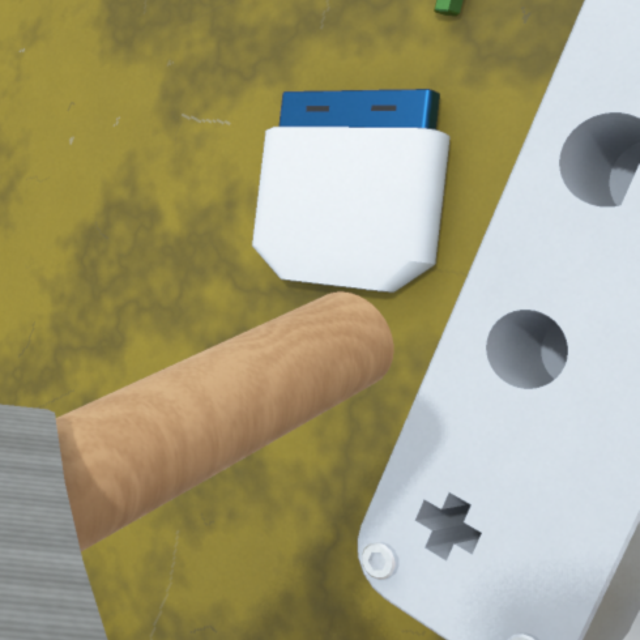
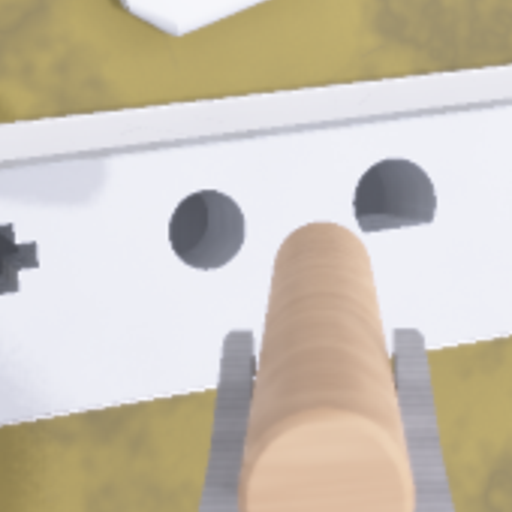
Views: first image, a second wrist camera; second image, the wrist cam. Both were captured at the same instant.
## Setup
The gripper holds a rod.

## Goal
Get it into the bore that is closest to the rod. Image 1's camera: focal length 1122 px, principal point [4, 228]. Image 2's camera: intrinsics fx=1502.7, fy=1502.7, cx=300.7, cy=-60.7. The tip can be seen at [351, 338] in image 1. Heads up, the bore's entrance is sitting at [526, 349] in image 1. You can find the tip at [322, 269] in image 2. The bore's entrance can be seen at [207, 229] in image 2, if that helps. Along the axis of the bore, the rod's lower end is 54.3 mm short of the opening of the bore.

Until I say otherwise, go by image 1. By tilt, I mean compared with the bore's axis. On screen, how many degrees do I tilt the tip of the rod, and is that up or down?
18°, down
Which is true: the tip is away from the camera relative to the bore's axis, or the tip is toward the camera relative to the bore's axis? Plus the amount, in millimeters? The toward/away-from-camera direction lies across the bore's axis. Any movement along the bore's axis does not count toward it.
0 mm
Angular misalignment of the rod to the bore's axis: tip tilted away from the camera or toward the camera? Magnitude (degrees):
Toward, 4°
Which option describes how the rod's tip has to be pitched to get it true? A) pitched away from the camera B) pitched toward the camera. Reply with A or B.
A
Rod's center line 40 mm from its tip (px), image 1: [119, 457]
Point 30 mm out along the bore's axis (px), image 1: [440, 343]
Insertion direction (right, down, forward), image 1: [0.70, 0.10, 0.70]
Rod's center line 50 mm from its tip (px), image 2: [324, 386]
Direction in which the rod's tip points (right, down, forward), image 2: [0.01, 0.03, 1.00]
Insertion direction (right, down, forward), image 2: [-0.30, 0.10, 0.95]
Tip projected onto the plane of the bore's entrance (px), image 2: [207, 231]
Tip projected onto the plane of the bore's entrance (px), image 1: [527, 350]
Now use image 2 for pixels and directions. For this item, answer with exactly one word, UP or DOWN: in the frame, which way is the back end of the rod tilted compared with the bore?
DOWN
